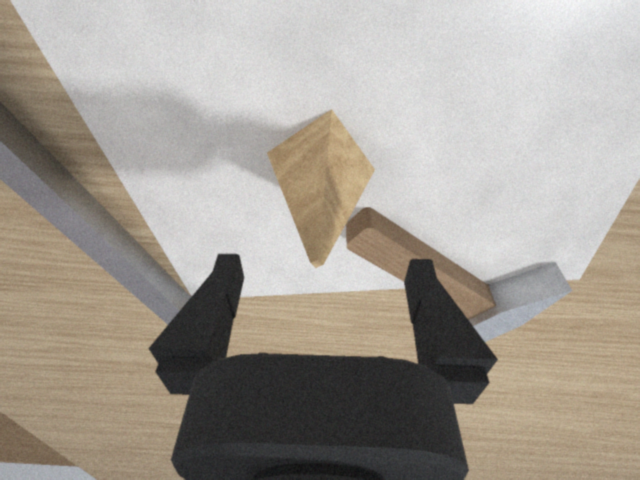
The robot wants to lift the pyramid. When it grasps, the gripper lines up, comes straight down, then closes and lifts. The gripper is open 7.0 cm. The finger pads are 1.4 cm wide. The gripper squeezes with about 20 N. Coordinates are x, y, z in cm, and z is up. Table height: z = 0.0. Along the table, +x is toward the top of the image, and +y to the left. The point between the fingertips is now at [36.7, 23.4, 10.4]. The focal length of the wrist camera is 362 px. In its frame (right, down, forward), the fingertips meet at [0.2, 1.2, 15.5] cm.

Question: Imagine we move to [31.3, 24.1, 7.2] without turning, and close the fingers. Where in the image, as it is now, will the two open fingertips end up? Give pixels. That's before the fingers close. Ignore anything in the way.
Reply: [253, 284] and [371, 288]

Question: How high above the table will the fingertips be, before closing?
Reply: 7.2 cm

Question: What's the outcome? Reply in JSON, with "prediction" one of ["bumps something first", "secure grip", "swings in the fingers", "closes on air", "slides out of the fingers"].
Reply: {"prediction": "closes on air"}

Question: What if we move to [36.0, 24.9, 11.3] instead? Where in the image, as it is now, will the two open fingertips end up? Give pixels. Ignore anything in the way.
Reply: [206, 292] and [371, 297]

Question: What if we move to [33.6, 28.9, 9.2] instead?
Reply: [149, 286] and [285, 290]

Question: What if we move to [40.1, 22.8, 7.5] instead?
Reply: [256, 160] and [424, 164]

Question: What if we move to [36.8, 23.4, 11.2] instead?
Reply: [238, 279] and [409, 284]
